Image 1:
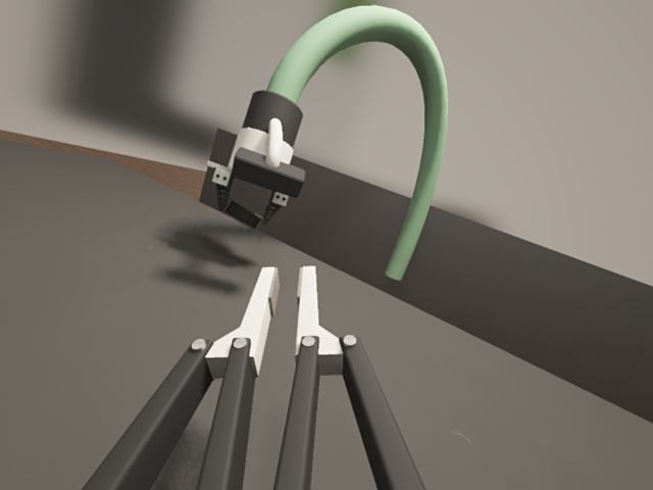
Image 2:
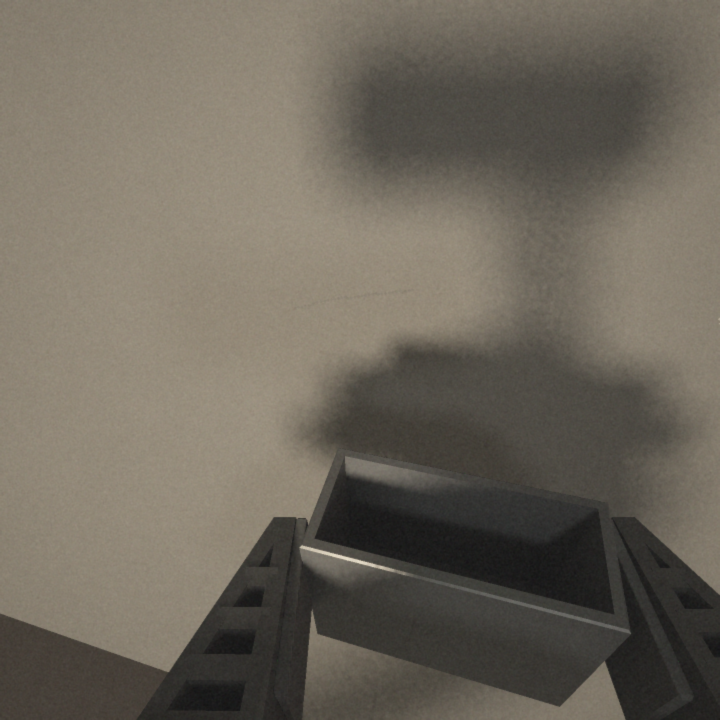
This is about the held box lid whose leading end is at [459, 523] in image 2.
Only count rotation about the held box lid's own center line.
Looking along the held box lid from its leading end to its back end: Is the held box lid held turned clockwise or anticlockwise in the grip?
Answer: clockwise
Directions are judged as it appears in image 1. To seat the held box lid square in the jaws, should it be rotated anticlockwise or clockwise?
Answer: anticlockwise
